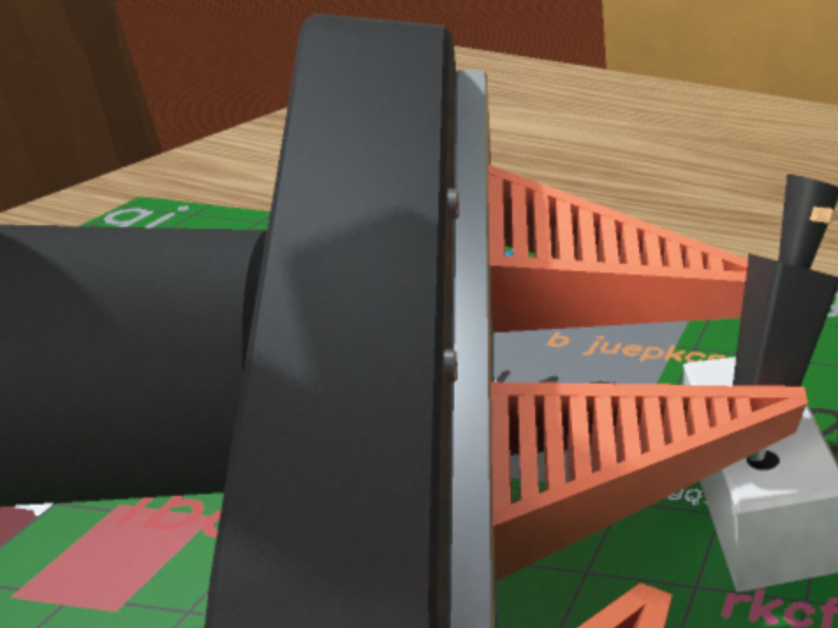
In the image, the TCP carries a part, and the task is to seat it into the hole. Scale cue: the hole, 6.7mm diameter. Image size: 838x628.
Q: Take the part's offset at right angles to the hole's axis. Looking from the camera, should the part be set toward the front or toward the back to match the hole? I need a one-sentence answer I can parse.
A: It should be set toward the back.
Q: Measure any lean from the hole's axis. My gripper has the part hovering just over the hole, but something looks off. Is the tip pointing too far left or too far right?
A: Too far left.
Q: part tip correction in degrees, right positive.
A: 12
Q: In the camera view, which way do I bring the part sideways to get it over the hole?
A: To the right
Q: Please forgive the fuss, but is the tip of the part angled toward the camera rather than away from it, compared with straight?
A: Yes
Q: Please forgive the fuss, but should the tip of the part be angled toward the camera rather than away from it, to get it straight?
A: No
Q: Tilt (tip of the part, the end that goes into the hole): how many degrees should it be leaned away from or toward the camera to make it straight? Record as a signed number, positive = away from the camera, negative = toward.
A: 25°
